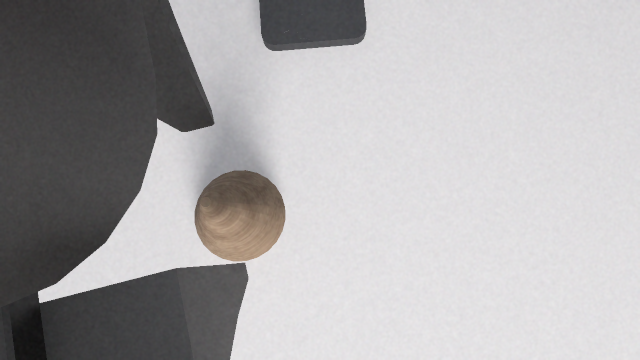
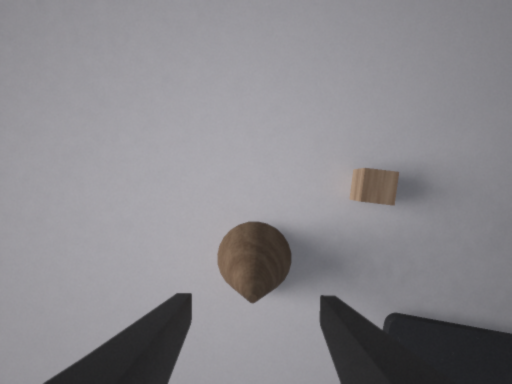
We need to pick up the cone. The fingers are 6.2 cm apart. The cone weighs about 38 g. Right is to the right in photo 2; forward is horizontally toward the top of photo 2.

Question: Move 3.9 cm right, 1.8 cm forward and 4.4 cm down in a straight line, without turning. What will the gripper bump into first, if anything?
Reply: The cone
